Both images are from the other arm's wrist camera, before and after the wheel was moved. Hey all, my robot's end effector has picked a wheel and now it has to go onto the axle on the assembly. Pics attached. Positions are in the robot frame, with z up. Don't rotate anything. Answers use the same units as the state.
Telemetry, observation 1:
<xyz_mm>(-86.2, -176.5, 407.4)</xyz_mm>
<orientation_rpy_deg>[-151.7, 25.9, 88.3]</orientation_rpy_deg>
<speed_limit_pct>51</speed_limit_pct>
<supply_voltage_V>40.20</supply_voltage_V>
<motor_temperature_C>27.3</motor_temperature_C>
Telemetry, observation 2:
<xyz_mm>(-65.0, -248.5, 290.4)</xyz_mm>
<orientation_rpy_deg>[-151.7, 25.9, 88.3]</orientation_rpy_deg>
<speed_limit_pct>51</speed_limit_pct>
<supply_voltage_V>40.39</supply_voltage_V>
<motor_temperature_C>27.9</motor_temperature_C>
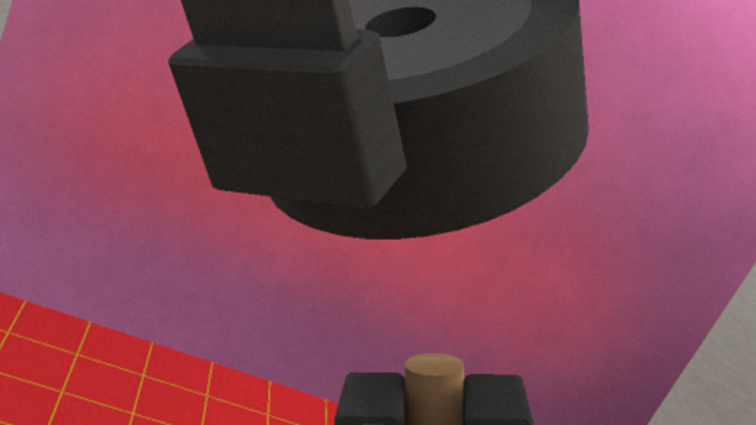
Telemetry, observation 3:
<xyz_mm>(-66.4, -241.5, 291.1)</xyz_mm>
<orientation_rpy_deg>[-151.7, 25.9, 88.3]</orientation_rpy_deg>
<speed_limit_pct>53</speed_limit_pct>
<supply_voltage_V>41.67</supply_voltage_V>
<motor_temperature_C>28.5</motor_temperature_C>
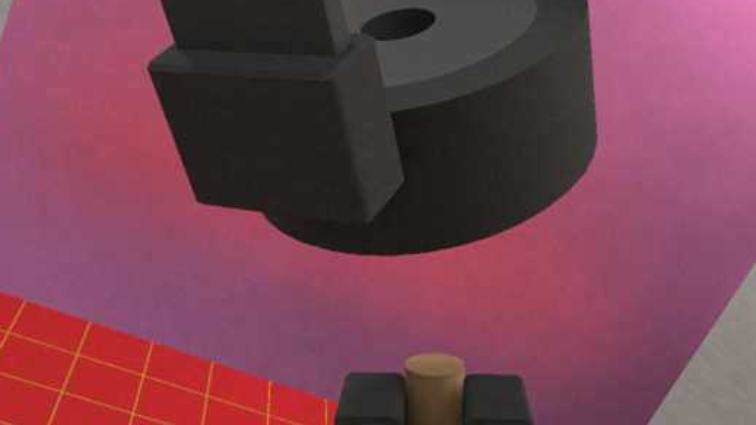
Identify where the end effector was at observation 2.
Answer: (-65.0, -248.5, 290.4)
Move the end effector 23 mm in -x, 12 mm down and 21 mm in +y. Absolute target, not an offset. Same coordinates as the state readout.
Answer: (-89.4, -220.5, 279.1)
